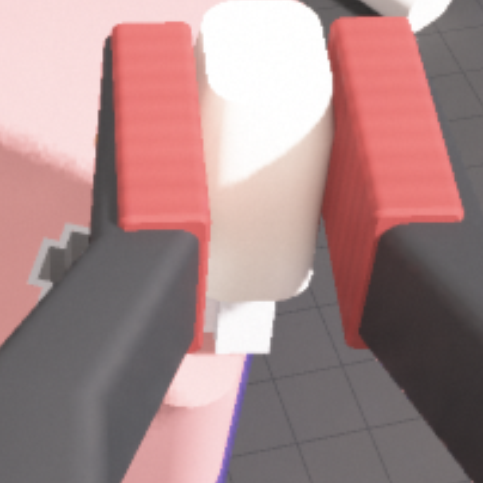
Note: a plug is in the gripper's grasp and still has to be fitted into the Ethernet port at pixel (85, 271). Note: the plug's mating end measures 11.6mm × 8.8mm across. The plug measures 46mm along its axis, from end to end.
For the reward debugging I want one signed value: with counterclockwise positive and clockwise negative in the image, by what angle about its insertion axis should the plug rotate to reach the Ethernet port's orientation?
-16°

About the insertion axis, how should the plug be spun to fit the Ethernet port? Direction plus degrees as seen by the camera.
CW 16°

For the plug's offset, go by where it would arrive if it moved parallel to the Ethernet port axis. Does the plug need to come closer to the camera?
No.

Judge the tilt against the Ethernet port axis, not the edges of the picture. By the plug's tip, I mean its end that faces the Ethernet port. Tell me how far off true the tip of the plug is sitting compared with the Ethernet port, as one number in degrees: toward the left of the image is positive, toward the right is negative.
-2°

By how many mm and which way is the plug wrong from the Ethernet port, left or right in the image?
20 mm right

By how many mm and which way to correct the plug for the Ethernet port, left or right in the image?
20 mm left

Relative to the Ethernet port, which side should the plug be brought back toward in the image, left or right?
Left
